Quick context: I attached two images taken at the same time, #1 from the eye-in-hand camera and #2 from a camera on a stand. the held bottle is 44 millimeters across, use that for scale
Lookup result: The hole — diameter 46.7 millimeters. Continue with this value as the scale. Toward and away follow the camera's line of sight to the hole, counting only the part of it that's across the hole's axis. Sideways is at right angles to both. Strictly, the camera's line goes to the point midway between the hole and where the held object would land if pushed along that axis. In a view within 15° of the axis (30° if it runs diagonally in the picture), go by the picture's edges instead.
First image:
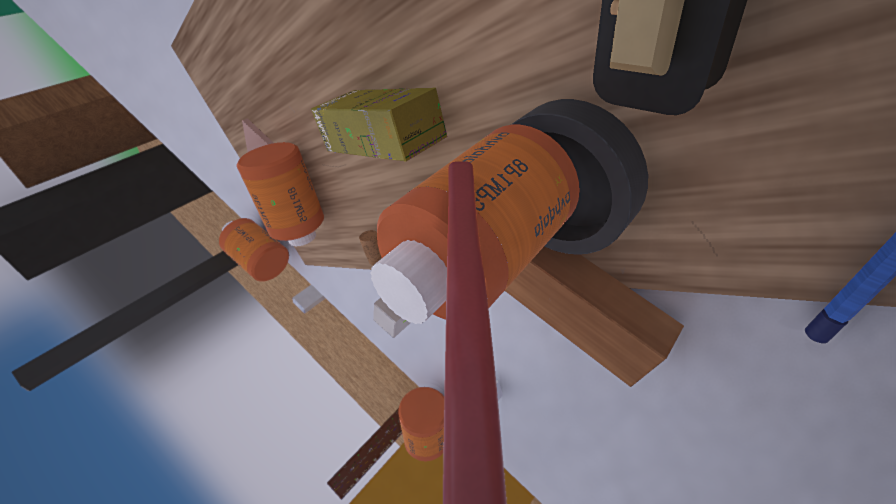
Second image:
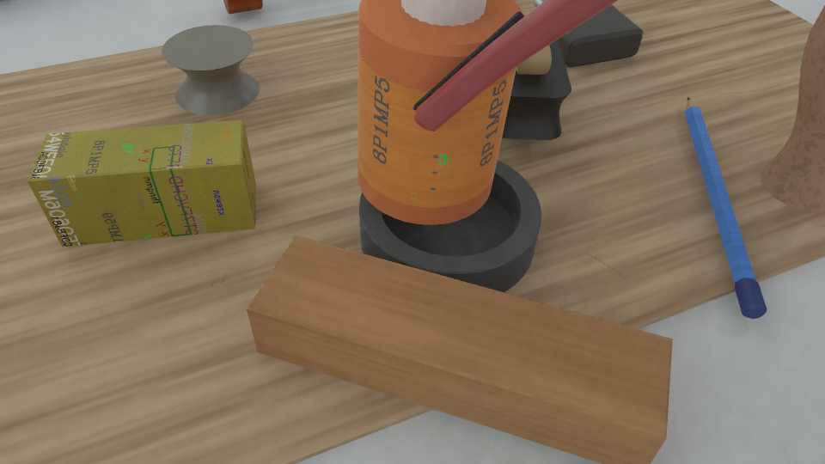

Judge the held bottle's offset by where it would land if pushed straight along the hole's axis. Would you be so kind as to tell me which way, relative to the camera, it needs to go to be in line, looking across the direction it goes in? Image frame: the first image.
Toward the camera

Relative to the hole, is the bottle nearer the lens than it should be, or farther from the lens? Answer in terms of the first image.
Farther

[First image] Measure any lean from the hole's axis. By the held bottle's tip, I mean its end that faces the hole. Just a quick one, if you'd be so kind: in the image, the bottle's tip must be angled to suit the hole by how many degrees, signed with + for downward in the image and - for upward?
+2.1°

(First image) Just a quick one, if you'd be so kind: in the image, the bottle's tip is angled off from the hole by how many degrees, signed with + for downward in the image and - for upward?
-2.1°

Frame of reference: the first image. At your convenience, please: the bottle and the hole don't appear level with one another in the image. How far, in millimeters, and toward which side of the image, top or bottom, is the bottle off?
Toward the top, 10 mm
